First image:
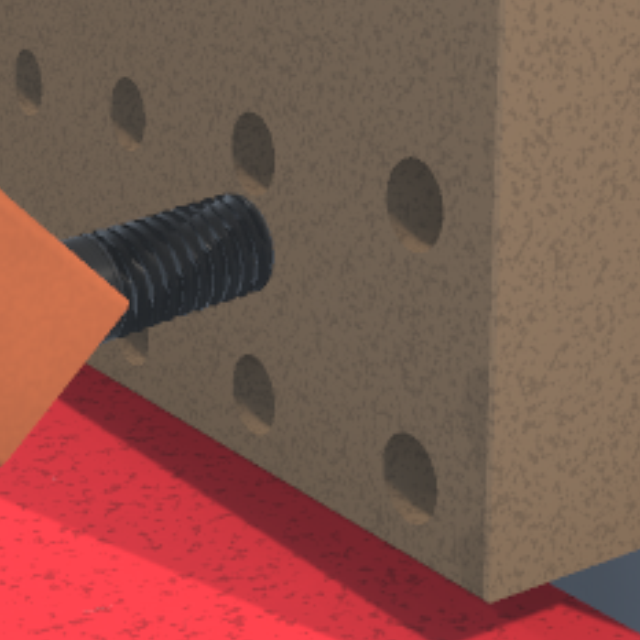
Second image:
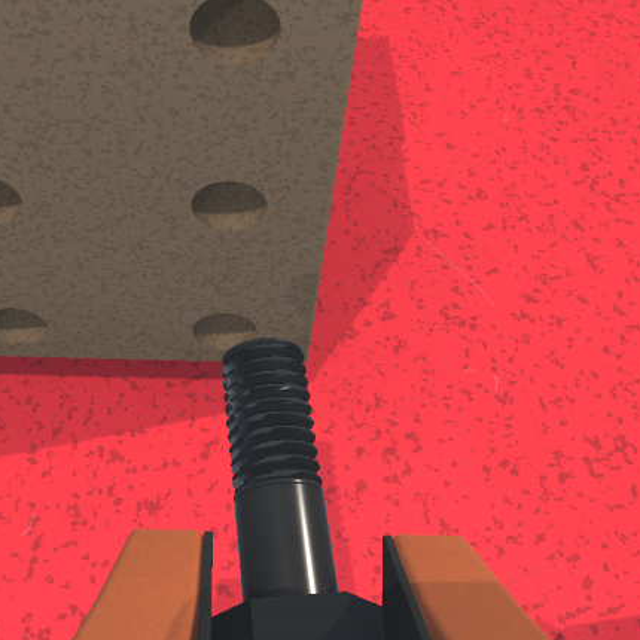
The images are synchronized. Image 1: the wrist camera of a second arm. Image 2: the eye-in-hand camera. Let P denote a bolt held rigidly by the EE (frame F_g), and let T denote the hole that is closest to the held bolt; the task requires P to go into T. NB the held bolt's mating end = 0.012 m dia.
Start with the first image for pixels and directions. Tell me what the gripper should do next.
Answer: Swing the bolt's rear end 7° up in the image and 4° away from the camera, pivoting on its tip. Shift the bolt 1.3 mm up in the image and 4.7 mm away from the camera. Then push it straight in.
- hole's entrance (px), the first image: [414, 205]
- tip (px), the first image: [245, 241]
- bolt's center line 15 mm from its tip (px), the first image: [130, 277]
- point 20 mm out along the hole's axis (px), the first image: [278, 225]
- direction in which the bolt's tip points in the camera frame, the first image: [0.69, -0.22, 0.69]
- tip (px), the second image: [262, 355]
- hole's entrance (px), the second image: [229, 206]
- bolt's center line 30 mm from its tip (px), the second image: [289, 583]
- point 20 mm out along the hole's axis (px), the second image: [227, 310]
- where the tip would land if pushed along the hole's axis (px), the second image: [259, 206]
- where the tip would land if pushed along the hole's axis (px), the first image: [437, 212]
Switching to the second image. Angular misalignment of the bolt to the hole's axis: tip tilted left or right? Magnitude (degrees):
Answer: left, 5°
